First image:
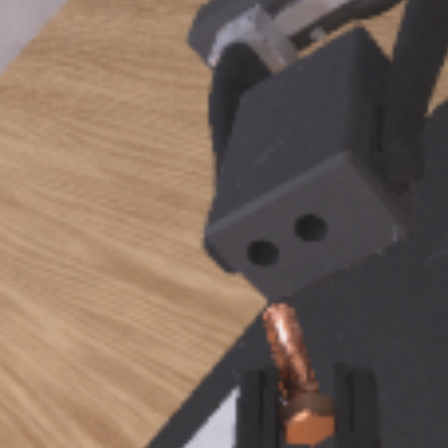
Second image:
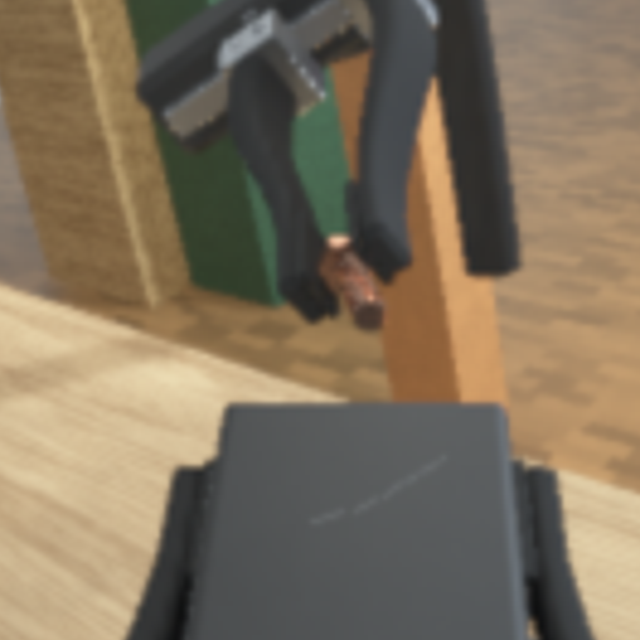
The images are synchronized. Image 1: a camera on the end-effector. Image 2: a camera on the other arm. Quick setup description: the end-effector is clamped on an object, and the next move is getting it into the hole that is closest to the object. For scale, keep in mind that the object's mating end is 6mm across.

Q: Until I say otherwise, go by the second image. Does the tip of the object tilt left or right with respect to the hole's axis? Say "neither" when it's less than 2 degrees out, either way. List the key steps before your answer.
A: Tip at (370, 316)
20 mm back along its center line: (351, 273)
If it were straight, that would be at (372, 247)
The difference has a component of 19.9 px left
At about 5.64 px/mm, that's 19.9 / 5.64 = 3.5 mm
Its tail end leans asin(3.5 / 20) = 10° that way, so its tip points right
Final answer: Right
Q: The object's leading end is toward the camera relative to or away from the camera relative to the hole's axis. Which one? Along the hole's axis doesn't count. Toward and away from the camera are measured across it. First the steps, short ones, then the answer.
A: The second image: tip at (370, 316), hole at (353, 455)
The first image: tip at (278, 313), hole at (310, 228)
Let g be the gap along the axis, d the offset away from the second image's camera, and s the offset to the right in the second image
s ≈ 1.8 mm
In the second image it looks 22.7 mm out along the axis: 0.7 g - 0.72 d + 0.01 s = 22.7
In the first image it looks 16.7 mm out along the axis: 0.62 g + 0.56 d + 0.56 s = 16.7
Solving: g = 28.6 mm, d = -3.7 mm
Final answer: Toward
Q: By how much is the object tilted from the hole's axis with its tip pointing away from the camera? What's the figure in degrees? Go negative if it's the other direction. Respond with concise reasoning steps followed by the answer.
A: Tip at (370, 316)
20 mm back along its center line: (351, 273)
If it were straight, that would be at (372, 247)
The difference has a component of 23.6 px away from the camera
At about 4.64 px/mm, that's 23.6 / 4.64 = 5.1 mm
Its tail end leans asin(5.1 / 20) = 15° that way, so its tip points toward the camera
Final answer: -15
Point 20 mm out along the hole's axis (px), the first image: (302, 290)
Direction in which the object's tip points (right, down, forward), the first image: [-0.22, -0.70, 0.68]
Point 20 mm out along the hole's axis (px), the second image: (357, 367)
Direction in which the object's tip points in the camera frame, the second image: [0.19, 0.40, -0.90]
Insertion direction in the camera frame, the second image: [0.00, 0.62, -0.78]
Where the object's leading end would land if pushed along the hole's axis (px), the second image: (366, 438)
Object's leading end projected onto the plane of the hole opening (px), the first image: (293, 221)
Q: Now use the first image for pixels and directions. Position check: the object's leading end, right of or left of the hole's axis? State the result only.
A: Left
